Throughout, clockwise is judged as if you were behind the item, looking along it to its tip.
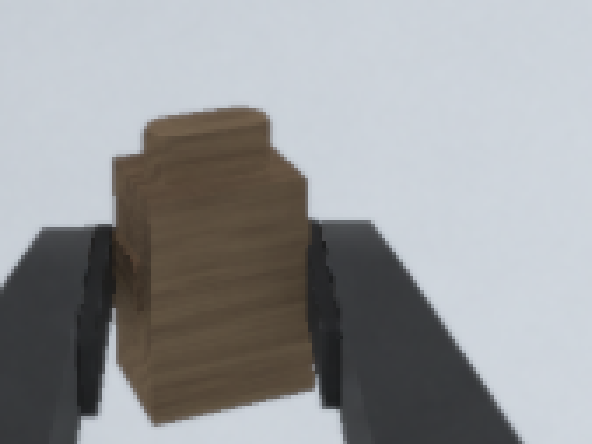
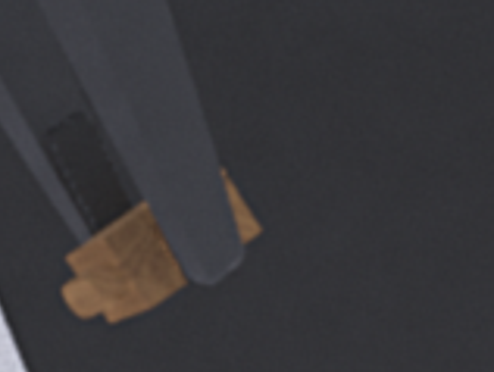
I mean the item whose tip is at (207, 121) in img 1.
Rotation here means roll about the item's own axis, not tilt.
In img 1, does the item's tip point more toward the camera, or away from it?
Toward

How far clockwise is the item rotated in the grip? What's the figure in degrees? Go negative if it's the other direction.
19

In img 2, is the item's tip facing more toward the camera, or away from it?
Toward

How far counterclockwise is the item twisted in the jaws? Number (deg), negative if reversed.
-19
